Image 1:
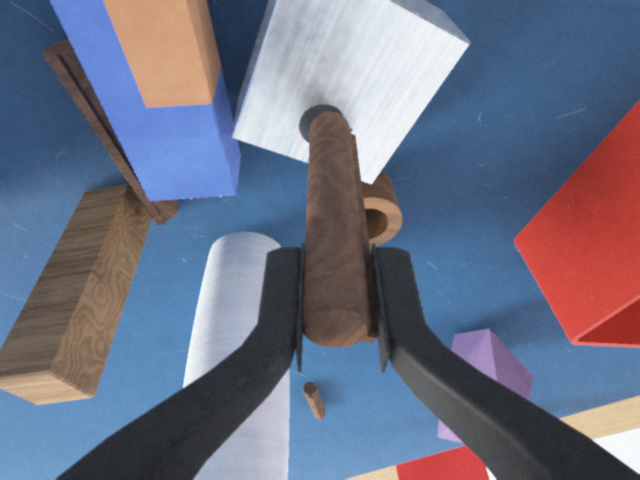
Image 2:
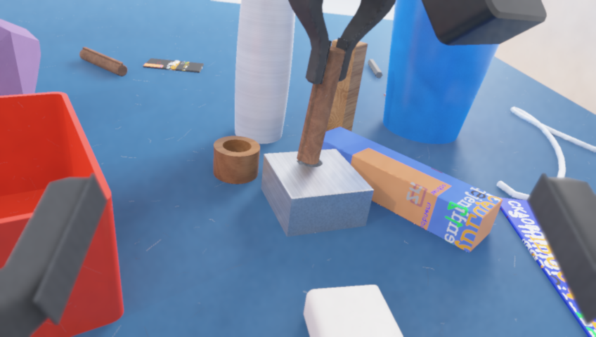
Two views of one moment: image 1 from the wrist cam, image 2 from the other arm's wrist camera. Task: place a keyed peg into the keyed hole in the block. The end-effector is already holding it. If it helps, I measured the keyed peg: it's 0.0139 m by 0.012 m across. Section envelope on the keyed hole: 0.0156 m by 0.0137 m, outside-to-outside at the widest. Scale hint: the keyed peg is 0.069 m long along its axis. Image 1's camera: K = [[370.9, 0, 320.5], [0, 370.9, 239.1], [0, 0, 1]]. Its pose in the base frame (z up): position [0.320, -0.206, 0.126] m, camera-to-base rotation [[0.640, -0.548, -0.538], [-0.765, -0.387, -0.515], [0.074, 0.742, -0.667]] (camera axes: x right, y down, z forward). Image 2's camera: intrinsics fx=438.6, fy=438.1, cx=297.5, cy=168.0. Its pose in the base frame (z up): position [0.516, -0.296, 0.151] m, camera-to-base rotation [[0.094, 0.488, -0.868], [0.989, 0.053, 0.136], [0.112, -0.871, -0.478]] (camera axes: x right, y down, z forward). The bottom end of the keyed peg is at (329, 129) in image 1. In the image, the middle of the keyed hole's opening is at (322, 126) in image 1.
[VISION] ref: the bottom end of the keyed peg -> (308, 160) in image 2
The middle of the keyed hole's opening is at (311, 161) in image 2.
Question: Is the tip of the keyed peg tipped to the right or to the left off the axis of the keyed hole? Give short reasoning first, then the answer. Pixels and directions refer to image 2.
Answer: Tip at (308, 160)
50 mm back along its center line: (327, 82)
If it were straight, that would be at (320, 81)
The difference has a component of 7.0 px to the right
At about 1.78 px/mm, that's 7.0 / 1.78 = 3.9 mm
Its back end leans asin(3.9 / 50) = 4° that way, so its tip points to the left
Final answer: Left
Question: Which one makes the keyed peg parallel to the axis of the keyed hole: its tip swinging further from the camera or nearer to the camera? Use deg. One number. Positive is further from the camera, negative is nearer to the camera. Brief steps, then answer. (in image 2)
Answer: Tip at (308, 160)
50 mm back along its center line: (327, 82)
If it were straight, that would be at (320, 81)
The difference has a component of 0.8 px further from the camera
At about 0.53 px/mm, that's 0.8 / 0.53 = 1.5 mm
Its back end leans asin(1.5 / 50) = 2° that way, so its tip points nearer to the camera
Final answer: 2
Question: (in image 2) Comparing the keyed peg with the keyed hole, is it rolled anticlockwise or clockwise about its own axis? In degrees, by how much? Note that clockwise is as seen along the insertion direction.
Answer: 2° anticlockwise
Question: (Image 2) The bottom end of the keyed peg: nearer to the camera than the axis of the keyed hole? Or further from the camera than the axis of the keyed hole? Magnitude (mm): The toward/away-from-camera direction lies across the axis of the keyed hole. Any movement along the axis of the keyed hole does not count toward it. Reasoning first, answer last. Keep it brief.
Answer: Image 2: tip at (308, 160), keyed hole at (311, 161)
Image 1: tip at (329, 129), keyed hole at (322, 126)
Let g be the gap along the axis, d the offset away from image 2's camera, and s the offset to the right in image 2
s ≈ -1.6 mm
In image 2 it looks 0.5 mm out along the axis: 0.89 g + 0.46 d = 0.5
In image 1 it looks 2.0 mm across the axis (right is positive): -0.85 d - 0.53 s = 2.0
Solving: g = 1.3 mm, d = -1.4 mm
Final answer: 1.4 mm nearer
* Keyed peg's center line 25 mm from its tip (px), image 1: (331, 178)
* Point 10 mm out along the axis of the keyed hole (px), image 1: (325, 145)
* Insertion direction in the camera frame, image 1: [-0.07, -0.74, 0.67]
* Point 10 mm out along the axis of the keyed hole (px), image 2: (313, 147)
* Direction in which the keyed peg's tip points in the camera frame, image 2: [-0.19, 0.87, 0.45]
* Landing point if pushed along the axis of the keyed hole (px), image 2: (308, 162)
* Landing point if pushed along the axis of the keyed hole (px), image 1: (329, 126)
